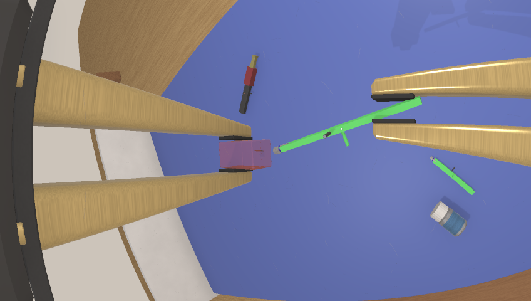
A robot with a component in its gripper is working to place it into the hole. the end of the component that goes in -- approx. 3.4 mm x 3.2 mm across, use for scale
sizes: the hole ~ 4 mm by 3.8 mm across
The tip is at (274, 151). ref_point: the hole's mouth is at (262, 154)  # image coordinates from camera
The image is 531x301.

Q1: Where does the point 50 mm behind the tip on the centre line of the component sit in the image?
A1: (379, 114)
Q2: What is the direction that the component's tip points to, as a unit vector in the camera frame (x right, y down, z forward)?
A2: [-0.73, 0.26, 0.63]
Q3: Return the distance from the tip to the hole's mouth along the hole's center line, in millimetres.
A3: 8 mm
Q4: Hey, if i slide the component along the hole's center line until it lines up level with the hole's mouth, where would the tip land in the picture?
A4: (261, 151)
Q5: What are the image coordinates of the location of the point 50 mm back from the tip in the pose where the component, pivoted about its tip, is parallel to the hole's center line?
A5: (384, 150)
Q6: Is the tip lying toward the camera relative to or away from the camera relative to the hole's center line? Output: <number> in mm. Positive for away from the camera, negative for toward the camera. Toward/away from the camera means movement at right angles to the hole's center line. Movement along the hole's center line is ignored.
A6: 0
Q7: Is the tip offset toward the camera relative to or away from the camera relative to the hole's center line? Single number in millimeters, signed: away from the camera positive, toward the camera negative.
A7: 0
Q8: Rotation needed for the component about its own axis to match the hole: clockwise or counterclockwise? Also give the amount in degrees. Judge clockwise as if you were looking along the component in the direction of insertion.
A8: Hard to tell from this view: probably between 34 deg clockwise and 15 deg counterclockwise. I'd look again from closer, or from another side.
